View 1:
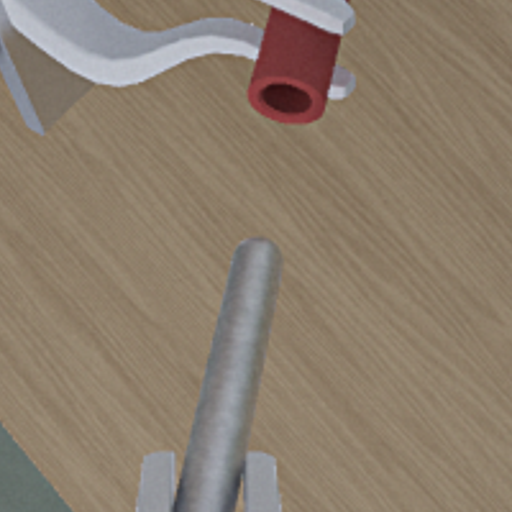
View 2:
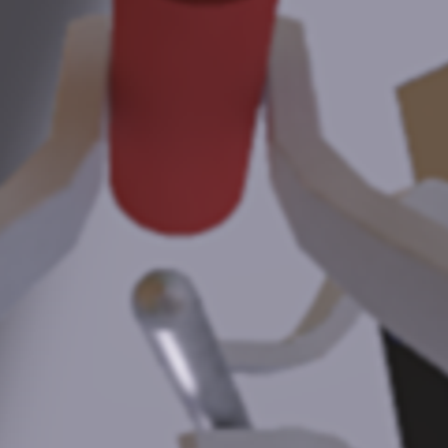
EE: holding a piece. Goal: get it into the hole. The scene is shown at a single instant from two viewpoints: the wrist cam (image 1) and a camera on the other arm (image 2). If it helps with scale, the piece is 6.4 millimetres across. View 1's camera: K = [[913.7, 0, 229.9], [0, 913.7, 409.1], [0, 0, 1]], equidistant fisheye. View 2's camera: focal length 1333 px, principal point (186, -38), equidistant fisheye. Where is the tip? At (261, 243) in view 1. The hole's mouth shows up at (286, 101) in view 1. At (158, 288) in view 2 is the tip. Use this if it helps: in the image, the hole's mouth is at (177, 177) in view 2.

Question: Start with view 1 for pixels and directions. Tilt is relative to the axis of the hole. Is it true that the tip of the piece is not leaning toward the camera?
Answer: Yes

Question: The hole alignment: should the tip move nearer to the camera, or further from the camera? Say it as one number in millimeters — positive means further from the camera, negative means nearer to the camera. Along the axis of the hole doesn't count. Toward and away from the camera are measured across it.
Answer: 0
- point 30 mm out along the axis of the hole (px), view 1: (236, 299)
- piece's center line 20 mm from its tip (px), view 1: (232, 377)
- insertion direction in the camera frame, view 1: [0.22, -0.93, 0.28]
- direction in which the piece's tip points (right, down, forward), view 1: [0.18, -0.85, 0.49]
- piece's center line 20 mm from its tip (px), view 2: (193, 361)
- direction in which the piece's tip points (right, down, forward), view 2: [-0.16, -0.59, -0.79]
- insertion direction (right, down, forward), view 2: [0.06, -0.65, -0.75]
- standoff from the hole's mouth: 22 mm
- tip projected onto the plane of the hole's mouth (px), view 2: (170, 162)
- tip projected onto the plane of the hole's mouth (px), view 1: (295, 104)

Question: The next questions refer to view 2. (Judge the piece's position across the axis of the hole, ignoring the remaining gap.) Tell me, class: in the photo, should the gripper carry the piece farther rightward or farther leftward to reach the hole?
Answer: It should carry it farther rightward.

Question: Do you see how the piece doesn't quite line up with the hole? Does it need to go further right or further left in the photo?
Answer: It needs to go further right.
